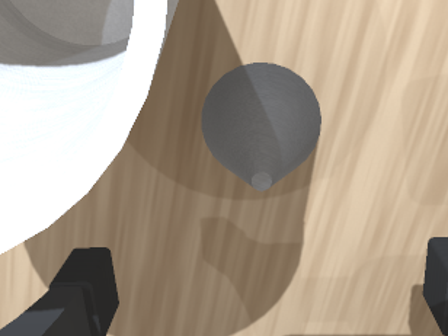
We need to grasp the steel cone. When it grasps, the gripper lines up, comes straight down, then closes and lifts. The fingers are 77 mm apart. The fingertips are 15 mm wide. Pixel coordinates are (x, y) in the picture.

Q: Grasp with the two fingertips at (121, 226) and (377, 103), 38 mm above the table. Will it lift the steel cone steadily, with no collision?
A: Yes
